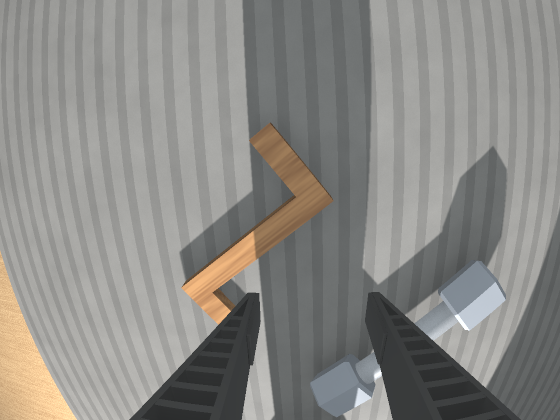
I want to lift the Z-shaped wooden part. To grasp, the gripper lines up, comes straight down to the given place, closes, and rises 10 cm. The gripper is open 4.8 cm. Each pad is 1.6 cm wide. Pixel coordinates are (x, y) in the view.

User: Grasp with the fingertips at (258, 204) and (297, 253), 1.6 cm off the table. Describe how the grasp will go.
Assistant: The fingers miss it, and close on air.
